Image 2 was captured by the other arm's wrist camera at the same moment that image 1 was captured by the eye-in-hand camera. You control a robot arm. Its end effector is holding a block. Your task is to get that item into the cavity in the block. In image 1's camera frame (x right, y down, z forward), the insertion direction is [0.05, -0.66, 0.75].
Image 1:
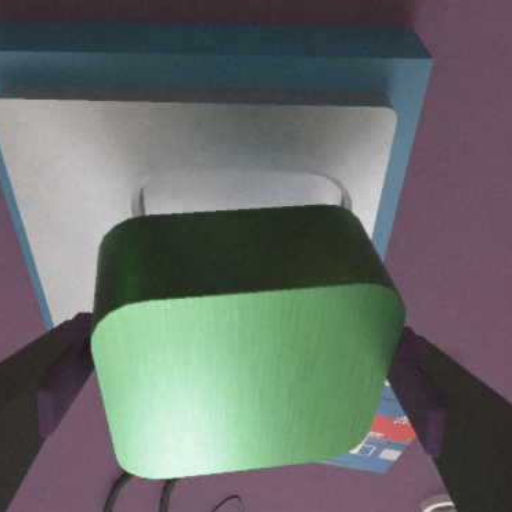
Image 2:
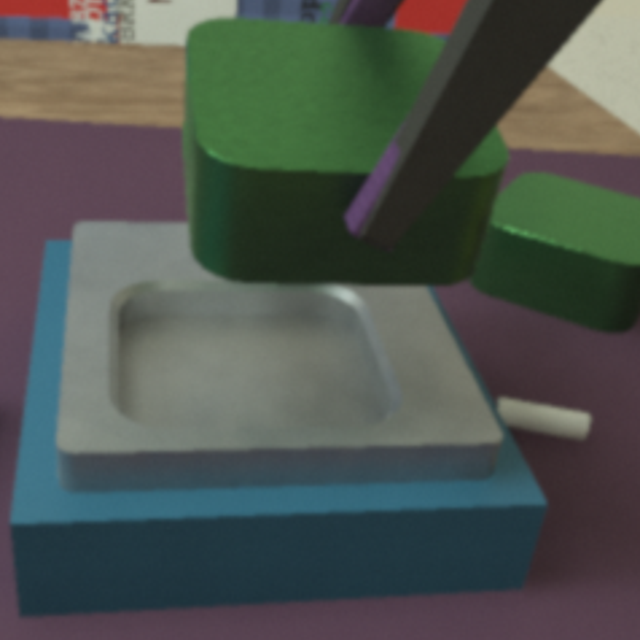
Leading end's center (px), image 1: (232, 310)
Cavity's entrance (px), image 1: (239, 260)
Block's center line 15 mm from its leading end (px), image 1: (241, 357)
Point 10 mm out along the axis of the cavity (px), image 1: (238, 281)
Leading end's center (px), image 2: (324, 199)
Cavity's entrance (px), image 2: (250, 346)
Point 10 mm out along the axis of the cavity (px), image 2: (252, 308)
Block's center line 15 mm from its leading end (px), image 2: (333, 137)
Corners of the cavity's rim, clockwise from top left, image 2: (118, 283), (351, 285), (404, 419), (118, 425)
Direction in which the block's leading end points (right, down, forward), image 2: [-0.13, 0.71, 0.69]
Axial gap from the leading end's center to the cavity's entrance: 36.5 mm
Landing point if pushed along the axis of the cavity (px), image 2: (309, 344)
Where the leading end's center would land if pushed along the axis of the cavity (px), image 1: (238, 223)
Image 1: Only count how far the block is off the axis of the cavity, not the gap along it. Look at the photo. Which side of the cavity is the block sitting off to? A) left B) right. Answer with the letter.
A
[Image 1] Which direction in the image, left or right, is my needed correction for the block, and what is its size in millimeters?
Right, 1.1 mm
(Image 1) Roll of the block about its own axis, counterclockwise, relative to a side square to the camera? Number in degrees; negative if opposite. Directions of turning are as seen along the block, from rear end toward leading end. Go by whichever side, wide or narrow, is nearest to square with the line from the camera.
-9
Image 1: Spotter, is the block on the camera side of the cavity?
Yes
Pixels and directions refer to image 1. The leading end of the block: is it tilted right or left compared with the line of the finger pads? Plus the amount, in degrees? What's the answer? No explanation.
10° left
